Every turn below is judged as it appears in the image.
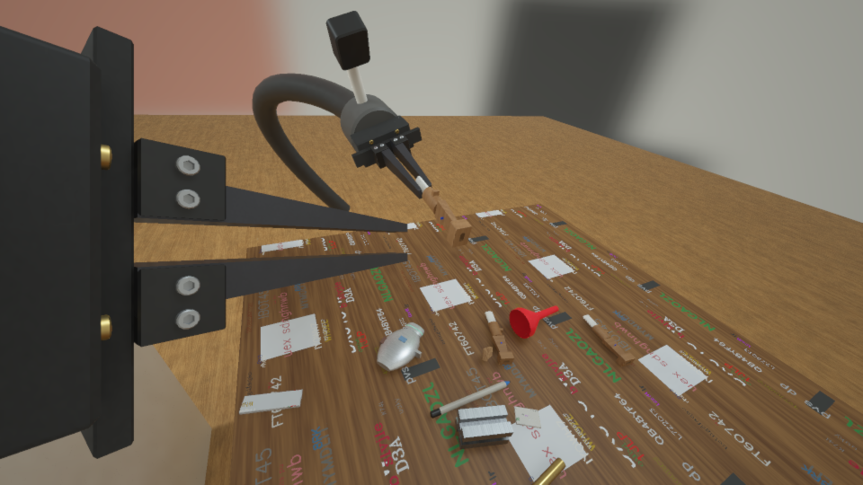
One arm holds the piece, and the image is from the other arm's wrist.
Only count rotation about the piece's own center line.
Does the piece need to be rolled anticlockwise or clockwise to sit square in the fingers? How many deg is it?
20° anticlockwise
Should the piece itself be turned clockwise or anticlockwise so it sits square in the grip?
Anticlockwise
